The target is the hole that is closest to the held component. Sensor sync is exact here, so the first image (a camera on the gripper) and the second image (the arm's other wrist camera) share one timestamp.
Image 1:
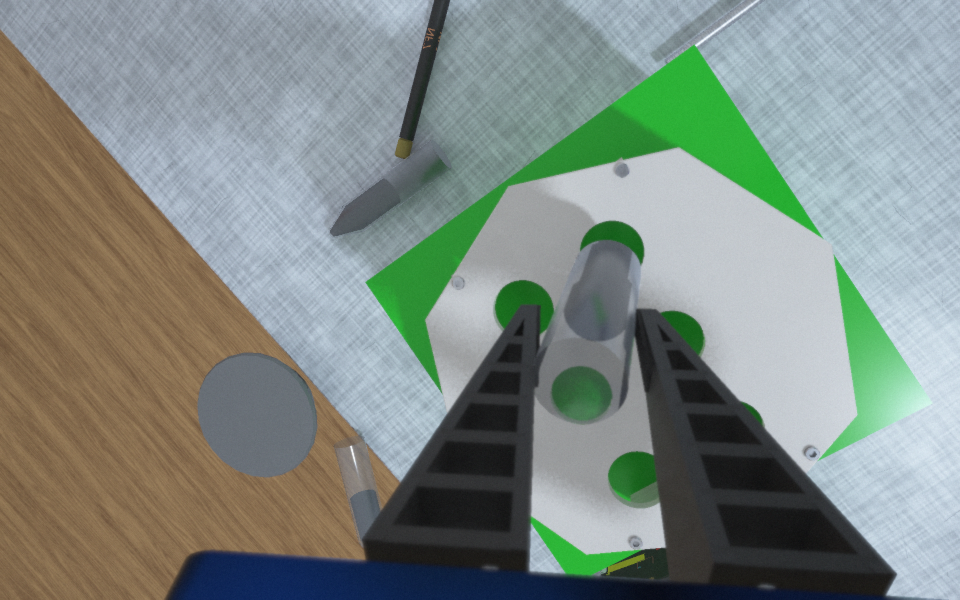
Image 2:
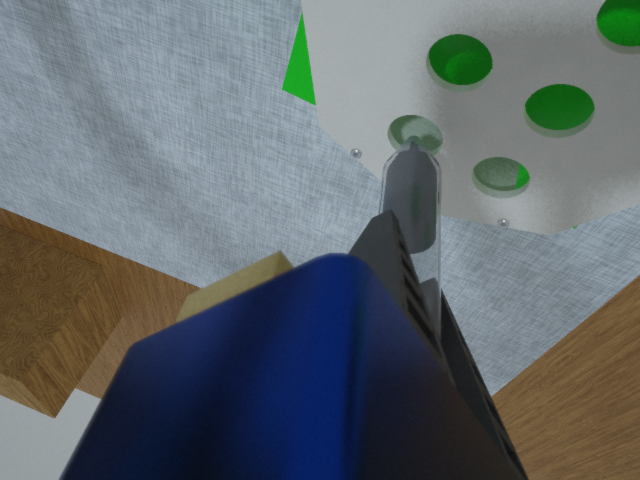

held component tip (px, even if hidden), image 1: [611, 253]
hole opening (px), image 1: [611, 252]
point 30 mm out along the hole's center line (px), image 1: [609, 264]
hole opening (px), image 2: [414, 137]
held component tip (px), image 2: [413, 141]
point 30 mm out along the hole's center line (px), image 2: [391, 197]
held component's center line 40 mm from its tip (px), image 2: [408, 222]
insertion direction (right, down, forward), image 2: [0.34, -0.75, 0.57]
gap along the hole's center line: 1.8 mm
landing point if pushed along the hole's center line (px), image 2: [415, 137]
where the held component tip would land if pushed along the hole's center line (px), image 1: [611, 253]
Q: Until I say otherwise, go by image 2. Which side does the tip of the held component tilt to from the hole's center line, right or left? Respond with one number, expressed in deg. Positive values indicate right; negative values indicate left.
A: -10
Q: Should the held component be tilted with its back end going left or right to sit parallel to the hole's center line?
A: left
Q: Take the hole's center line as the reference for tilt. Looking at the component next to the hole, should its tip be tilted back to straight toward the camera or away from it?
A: Its tip should be tilted back toward the camera.
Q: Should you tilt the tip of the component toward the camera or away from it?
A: toward
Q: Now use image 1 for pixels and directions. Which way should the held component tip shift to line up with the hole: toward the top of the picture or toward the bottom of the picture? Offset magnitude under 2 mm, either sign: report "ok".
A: ok
